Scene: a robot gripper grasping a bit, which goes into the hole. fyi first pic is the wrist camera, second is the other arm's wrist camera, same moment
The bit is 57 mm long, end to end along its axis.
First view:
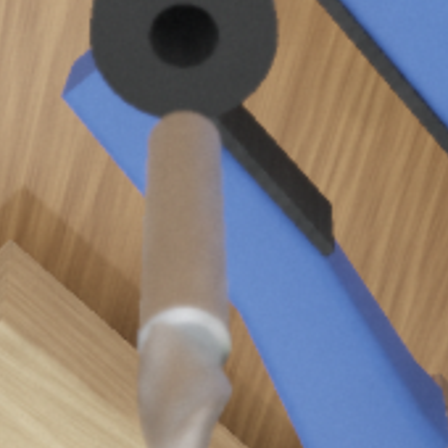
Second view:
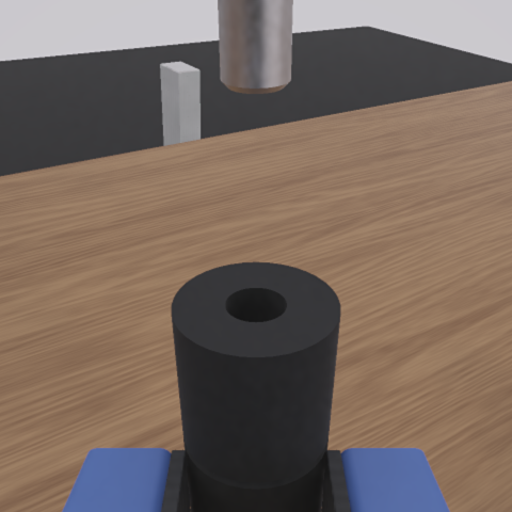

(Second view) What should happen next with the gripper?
It's lined up and straight, so guide it straight in.
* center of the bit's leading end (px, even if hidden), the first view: [184, 141]
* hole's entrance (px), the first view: [184, 36]
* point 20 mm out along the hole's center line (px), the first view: [185, 147]
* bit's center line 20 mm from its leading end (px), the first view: [184, 295]
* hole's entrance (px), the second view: [256, 304]
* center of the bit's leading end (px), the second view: [255, 86]
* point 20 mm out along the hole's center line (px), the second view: [256, 74]
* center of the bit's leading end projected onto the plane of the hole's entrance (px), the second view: [255, 303]
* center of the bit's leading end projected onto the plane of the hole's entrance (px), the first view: [183, 35]
